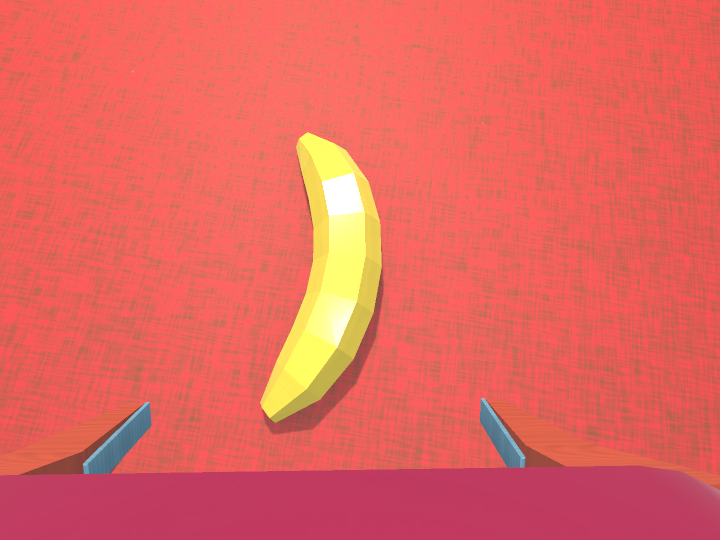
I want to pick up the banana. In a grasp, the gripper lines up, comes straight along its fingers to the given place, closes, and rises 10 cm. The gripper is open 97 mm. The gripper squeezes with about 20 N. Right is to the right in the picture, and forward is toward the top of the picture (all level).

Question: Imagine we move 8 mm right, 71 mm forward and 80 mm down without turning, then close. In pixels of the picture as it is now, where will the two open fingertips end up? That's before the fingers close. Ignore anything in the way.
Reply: [251, 264] and [440, 263]

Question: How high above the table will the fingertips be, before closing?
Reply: 9 mm

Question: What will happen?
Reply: It's held firmly, and lifts cleanly.

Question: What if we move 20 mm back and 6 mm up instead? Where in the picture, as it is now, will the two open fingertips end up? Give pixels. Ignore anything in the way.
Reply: [131, 493] and [491, 487]

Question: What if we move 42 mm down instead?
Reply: [197, 411] and [450, 407]
